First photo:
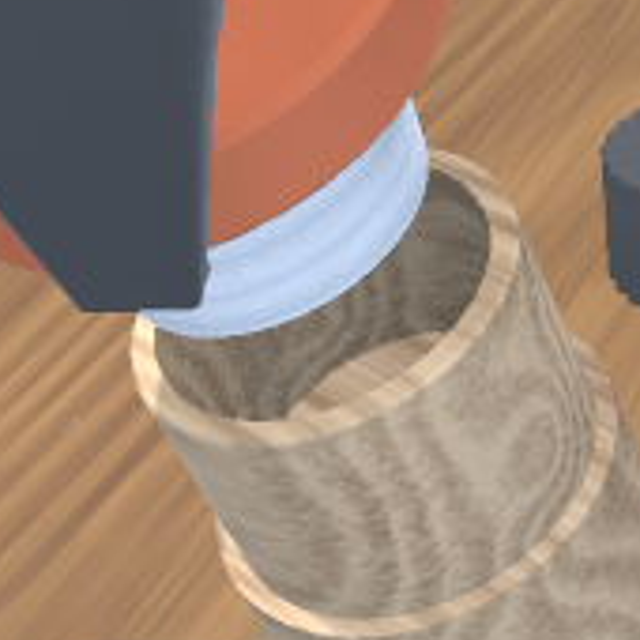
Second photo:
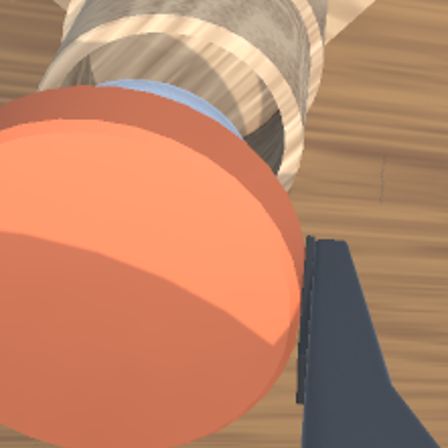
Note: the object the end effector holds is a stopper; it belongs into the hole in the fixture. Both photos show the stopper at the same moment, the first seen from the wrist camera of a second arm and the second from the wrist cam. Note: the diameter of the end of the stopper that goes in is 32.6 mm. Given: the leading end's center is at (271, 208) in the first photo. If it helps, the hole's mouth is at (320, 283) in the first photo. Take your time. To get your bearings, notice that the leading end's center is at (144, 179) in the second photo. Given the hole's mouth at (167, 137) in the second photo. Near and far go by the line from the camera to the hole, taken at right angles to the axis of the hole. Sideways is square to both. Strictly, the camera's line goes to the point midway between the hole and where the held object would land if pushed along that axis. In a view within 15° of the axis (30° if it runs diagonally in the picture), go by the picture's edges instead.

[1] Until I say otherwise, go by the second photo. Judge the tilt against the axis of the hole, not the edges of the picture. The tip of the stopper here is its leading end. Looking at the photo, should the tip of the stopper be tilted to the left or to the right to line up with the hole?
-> To the left.
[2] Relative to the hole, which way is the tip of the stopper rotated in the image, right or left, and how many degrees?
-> Right, 2 degrees
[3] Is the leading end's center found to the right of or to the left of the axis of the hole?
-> Left
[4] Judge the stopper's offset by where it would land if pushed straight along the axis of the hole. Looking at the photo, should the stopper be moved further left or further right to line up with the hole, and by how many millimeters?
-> Further right, 1 mm
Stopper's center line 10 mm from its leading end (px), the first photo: (224, 127)
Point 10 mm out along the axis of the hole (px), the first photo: (278, 205)
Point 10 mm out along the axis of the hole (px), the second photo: (155, 177)
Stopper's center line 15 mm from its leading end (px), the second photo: (116, 248)
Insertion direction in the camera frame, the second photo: [0.00, -0.39, 0.92]
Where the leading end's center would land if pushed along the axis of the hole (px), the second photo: (158, 135)
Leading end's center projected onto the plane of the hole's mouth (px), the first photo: (316, 293)
